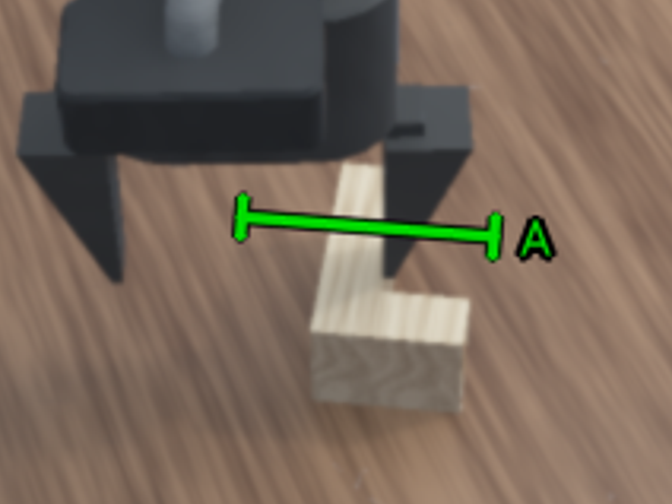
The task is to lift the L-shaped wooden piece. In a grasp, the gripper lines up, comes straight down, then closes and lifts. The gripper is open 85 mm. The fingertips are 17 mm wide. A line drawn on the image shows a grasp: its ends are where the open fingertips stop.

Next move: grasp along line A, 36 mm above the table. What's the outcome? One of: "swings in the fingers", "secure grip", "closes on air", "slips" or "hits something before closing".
closes on air
